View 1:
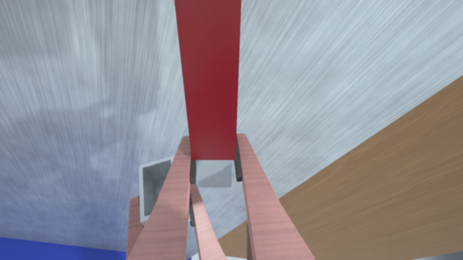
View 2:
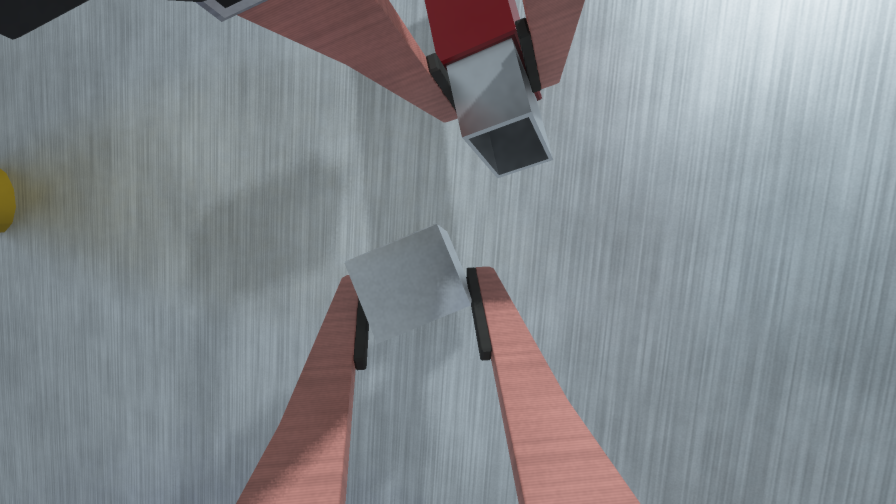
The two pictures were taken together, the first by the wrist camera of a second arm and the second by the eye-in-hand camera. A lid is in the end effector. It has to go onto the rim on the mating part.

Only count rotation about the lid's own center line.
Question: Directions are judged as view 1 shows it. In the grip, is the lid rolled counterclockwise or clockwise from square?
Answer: clockwise
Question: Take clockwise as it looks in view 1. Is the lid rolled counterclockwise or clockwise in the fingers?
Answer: clockwise
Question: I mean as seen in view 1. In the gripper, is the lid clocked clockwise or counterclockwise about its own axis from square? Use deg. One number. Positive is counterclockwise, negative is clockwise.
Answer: -8
